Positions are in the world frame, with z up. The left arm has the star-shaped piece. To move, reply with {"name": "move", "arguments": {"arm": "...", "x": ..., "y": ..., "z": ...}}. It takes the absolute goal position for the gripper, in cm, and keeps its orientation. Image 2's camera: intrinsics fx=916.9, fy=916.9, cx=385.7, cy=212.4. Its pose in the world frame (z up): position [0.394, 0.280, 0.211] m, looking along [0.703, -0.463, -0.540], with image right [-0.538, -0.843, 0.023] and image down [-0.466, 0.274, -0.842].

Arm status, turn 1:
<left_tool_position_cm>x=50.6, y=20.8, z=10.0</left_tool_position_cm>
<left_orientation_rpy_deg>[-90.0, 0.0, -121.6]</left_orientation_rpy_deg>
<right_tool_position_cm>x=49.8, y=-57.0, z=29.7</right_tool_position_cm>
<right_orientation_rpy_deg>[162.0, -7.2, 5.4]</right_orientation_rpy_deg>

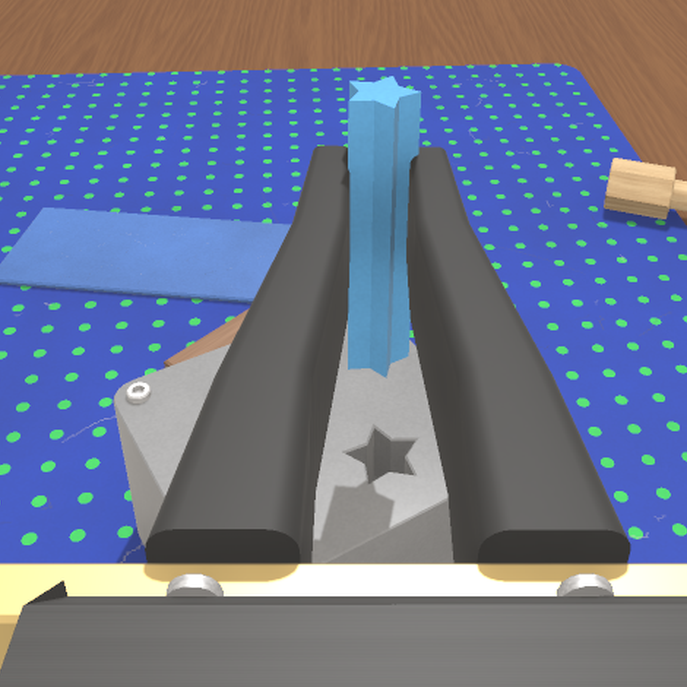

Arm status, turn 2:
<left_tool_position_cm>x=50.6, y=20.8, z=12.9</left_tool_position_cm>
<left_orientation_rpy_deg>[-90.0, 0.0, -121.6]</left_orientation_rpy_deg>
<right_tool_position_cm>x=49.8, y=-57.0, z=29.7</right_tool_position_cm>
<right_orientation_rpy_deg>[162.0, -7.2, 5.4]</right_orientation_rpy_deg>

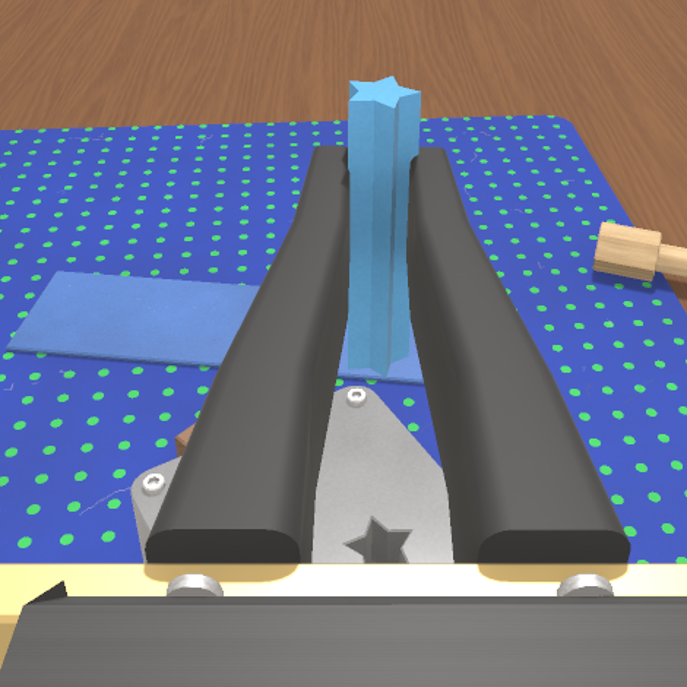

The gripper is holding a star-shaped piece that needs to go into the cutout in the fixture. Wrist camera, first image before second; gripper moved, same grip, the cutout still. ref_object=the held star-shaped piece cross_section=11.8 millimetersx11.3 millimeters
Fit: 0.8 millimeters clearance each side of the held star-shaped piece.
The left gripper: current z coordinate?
12.9 cm
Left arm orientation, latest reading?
[-90.0, 0.0, -121.6]
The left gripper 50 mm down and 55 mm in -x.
{"name": "move", "arguments": {"arm": "left", "x": 45.1, "y": 20.8, "z": 7.9}}
